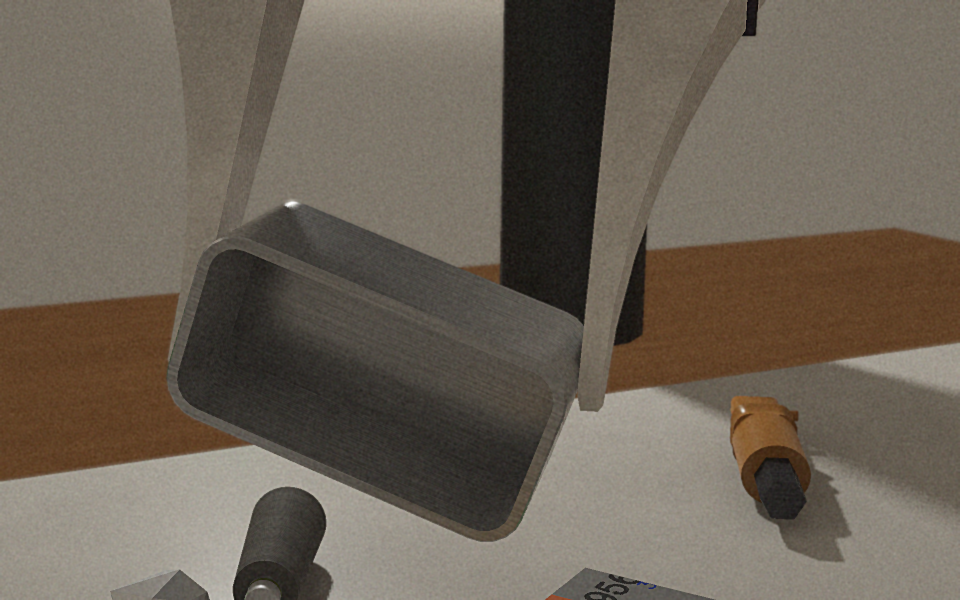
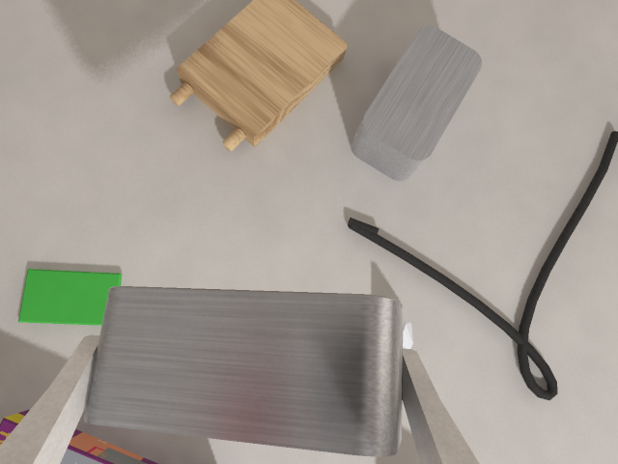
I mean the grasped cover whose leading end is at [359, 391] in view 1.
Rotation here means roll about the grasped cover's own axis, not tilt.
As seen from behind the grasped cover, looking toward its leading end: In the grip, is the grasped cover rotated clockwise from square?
No

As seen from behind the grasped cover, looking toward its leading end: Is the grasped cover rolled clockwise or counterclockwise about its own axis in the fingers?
Counterclockwise

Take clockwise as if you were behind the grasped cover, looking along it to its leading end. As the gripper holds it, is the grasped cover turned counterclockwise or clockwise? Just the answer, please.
Counterclockwise

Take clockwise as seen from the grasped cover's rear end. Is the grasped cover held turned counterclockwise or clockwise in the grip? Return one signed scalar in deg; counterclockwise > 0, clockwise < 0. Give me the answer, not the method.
20

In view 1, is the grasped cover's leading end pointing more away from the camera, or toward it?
Toward
